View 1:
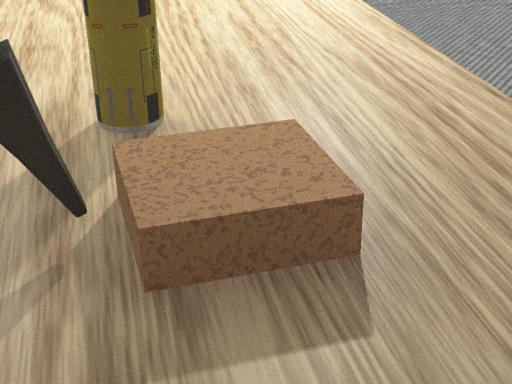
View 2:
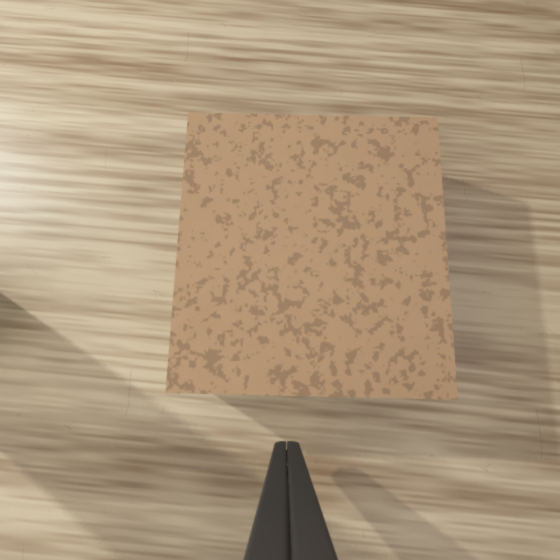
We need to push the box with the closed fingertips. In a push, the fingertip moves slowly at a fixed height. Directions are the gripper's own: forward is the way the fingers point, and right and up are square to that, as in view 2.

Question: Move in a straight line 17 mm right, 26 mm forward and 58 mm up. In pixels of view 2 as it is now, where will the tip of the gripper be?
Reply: [323, 301]

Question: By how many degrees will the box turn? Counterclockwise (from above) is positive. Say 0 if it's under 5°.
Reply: 6
